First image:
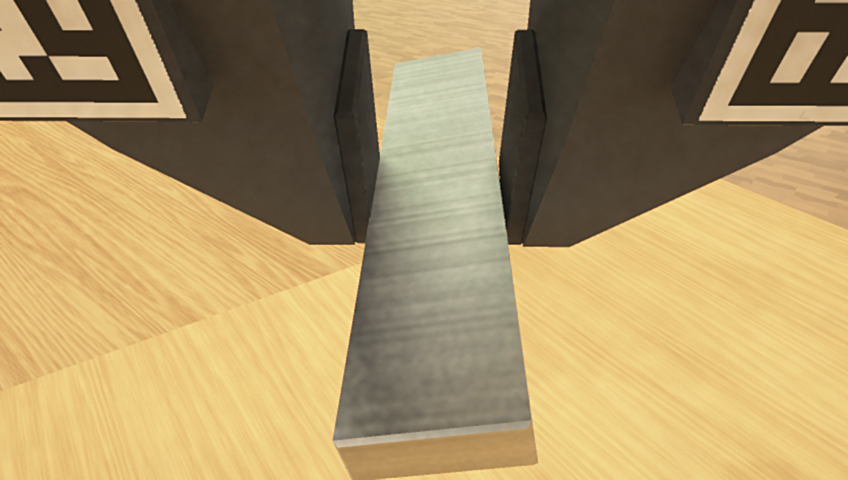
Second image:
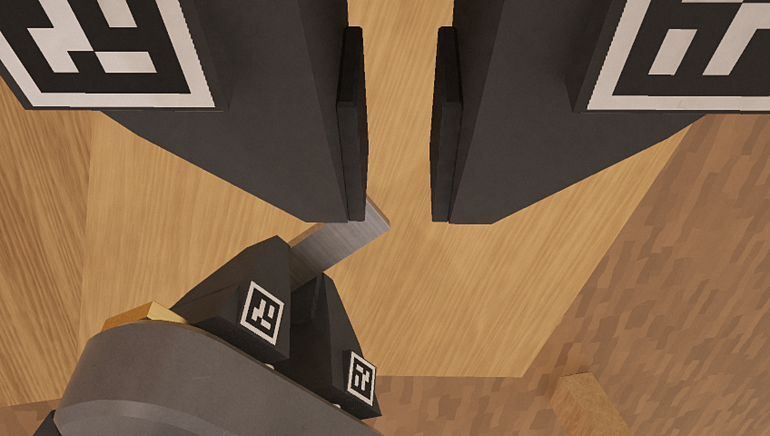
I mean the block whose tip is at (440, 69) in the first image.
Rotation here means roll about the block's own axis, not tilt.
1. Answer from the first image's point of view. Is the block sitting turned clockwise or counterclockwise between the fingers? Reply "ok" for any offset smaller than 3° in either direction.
counterclockwise
